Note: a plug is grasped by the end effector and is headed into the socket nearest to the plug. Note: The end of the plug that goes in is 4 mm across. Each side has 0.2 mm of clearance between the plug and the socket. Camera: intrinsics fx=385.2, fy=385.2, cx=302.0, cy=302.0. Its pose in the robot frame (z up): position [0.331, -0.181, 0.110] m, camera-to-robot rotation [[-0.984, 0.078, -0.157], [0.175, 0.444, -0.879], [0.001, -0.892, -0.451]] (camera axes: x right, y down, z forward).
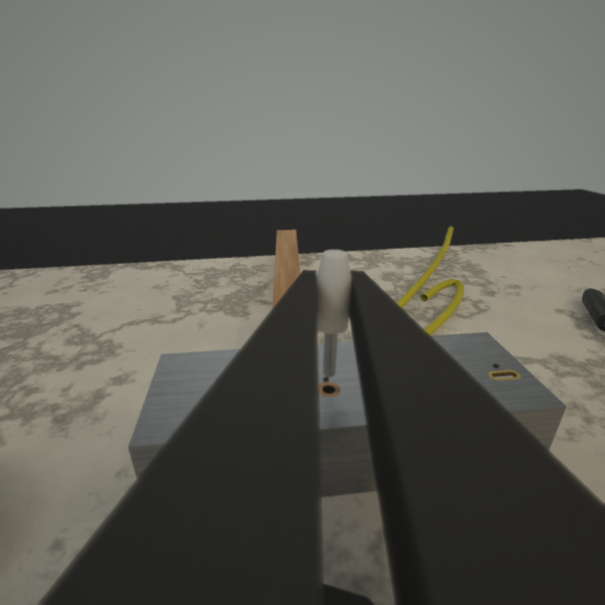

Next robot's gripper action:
It's lined up and straight, so slide it straight in.
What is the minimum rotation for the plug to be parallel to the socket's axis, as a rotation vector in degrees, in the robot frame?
[0, 0, 0]
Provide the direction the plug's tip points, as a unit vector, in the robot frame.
[0.01, -0.01, -1.00]
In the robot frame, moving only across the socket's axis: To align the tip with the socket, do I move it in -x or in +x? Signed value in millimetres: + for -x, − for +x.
0.1
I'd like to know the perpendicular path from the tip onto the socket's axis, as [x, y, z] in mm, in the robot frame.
[-0.1, 0.1, 0.0]
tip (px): x=329, y=374
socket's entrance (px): x=328, y=389
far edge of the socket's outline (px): x=328, y=385
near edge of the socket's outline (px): x=328, y=394
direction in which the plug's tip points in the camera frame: [-0.01, 0.89, 0.46]
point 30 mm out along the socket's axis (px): x=332, y=306
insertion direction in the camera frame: [0.00, 0.89, 0.45]
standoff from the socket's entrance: 5.9 mm
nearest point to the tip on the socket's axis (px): x=329, y=374
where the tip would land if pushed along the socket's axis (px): x=328, y=389
